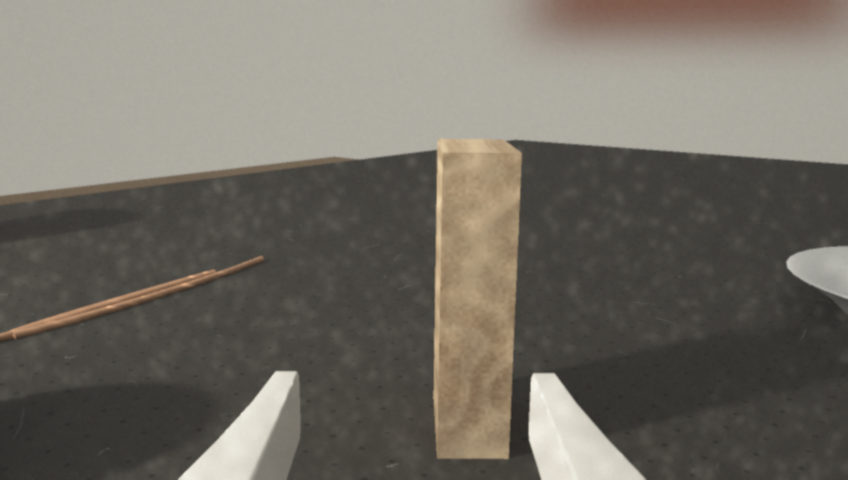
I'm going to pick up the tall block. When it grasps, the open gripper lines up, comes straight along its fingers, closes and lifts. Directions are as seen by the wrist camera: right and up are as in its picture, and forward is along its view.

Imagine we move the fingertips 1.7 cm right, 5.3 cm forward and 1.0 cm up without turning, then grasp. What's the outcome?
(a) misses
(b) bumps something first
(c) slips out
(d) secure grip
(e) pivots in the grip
a

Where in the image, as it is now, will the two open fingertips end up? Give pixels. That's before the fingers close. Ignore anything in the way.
[394, 321] and [562, 322]

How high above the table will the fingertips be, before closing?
4.3 cm

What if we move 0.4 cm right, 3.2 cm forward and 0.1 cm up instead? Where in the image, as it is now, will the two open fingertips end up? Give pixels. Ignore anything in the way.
[339, 371] and [527, 372]

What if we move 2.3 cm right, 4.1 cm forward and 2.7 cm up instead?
[414, 263] and [593, 264]
